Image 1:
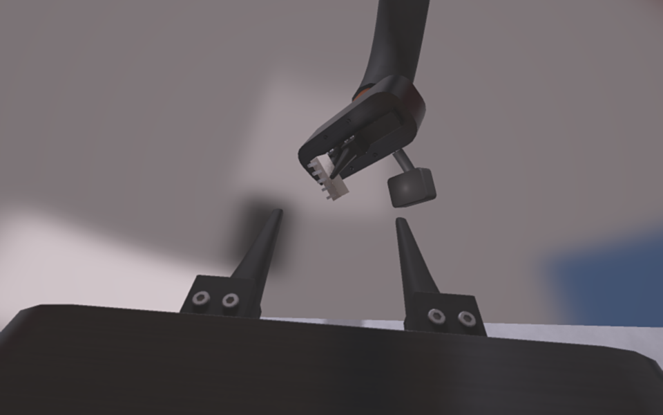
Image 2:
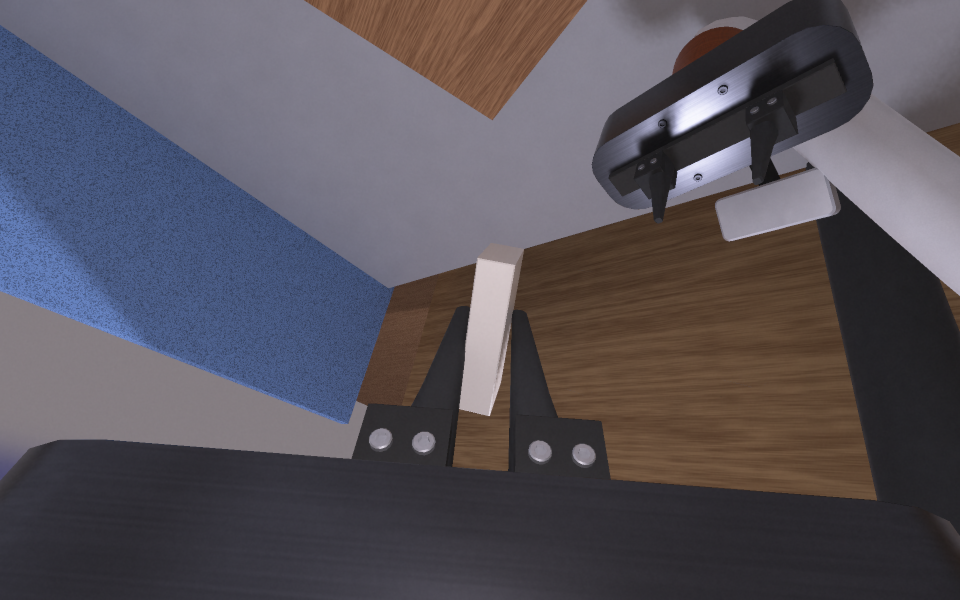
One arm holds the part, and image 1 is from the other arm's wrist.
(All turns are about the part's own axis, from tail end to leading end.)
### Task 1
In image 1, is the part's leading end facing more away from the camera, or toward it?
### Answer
toward

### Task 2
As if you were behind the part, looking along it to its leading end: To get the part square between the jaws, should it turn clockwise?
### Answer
no

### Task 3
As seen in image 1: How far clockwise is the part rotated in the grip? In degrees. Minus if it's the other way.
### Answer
-4.6

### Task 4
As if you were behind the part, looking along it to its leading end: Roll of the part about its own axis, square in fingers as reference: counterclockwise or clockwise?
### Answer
clockwise

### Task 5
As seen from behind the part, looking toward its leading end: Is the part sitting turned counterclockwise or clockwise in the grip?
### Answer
clockwise
